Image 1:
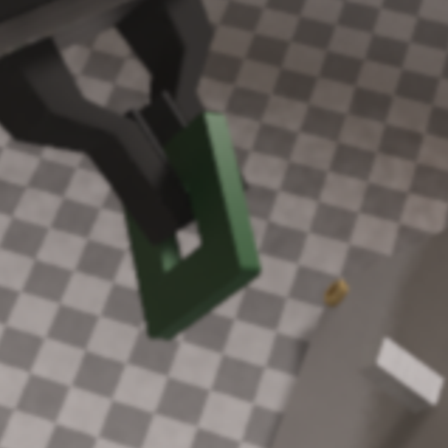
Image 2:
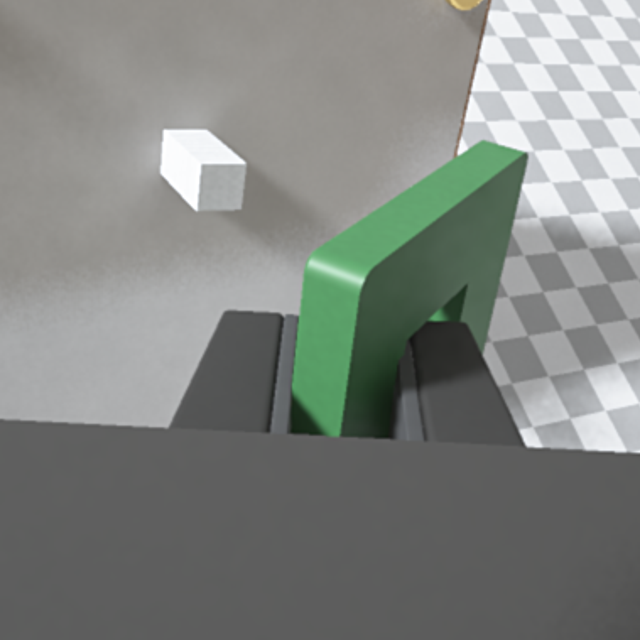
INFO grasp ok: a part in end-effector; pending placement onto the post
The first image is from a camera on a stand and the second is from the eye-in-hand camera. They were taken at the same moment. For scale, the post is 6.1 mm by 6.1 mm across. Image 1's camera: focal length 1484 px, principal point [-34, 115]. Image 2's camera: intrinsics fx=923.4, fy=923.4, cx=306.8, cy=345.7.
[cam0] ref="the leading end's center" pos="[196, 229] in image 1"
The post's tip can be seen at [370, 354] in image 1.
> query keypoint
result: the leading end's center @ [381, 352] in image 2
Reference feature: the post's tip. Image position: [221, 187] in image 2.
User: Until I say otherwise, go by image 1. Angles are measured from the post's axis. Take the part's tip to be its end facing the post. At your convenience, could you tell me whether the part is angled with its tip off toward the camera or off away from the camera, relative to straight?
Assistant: Away
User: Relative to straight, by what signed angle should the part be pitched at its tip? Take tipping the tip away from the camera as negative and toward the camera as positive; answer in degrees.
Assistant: +21°
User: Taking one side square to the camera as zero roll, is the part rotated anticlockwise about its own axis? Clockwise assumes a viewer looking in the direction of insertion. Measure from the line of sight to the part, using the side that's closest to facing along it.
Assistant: yes
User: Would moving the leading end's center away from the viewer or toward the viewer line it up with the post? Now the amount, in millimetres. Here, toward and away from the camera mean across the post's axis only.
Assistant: toward, 0.9 mm
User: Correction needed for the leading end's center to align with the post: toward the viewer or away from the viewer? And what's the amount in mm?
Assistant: toward, 0.9 mm
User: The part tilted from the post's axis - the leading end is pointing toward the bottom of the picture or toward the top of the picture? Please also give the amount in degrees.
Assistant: up, 26 degrees
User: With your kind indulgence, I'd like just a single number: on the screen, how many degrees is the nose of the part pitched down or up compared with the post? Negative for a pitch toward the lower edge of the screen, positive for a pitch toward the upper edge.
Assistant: +26°
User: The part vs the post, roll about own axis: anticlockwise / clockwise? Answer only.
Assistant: anticlockwise
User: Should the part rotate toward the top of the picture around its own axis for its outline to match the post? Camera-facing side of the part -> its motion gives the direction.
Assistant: no
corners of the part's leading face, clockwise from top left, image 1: [138, 190], [225, 111], [264, 274], [169, 343]
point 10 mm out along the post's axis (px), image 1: [330, 325]
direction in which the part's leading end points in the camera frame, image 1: [0.91, 0.09, 0.41]
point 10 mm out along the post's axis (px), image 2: [252, 216]
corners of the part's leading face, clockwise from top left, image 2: [303, 253], [485, 135], [429, 411], [270, 587]
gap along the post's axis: 42.0 mm
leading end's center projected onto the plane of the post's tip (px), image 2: [217, 193]
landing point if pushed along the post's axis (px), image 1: [368, 353]
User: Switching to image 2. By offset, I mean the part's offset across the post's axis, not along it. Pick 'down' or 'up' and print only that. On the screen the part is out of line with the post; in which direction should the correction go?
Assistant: up
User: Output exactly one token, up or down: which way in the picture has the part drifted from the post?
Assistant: down
